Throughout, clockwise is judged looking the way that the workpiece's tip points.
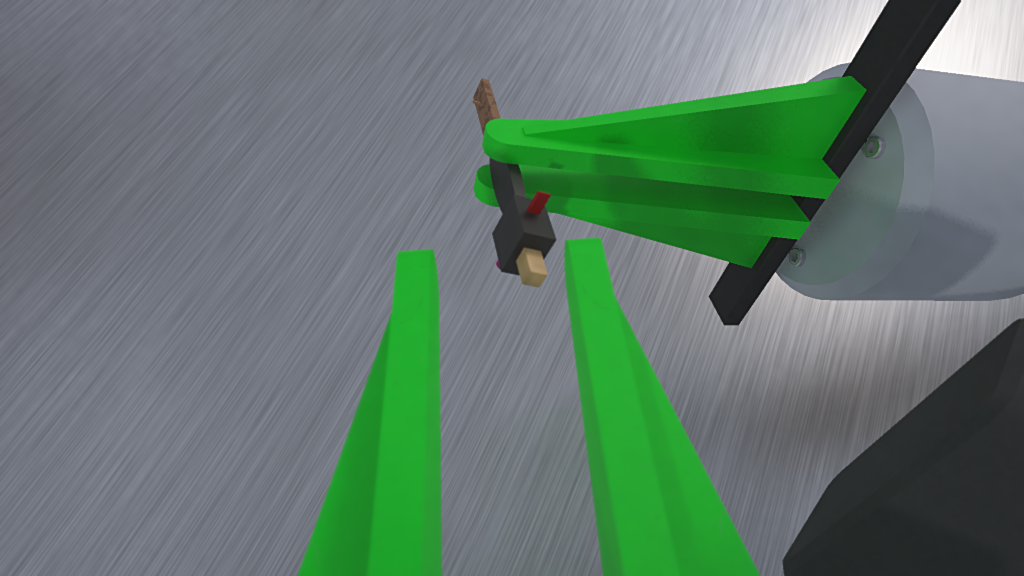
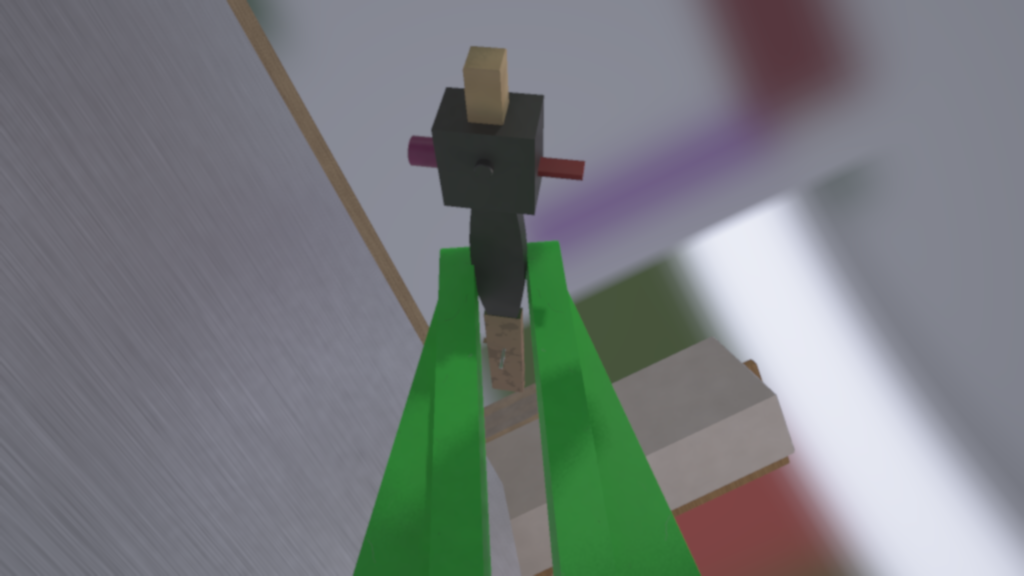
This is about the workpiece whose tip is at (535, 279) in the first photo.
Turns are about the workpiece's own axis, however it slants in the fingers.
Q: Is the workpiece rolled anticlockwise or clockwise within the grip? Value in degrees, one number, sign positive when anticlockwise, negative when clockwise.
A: 13
